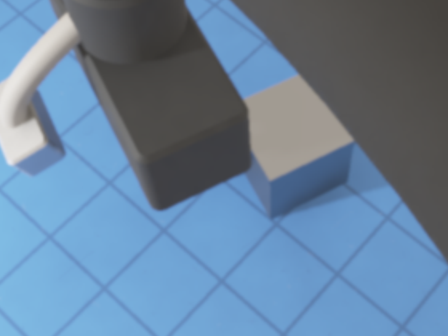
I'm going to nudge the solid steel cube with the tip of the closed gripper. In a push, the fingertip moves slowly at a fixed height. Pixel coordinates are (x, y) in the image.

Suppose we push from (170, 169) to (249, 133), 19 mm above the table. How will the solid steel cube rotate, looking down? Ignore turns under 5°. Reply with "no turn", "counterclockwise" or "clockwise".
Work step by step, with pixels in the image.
In the image, it goes mostly right.
The center of mass is at (289, 145). Projected to the push's height, it's at (289, 154).
The push's line passes above the center of mass.
Pushing right, above the center of mass, turns it clockwise.
Answer: clockwise
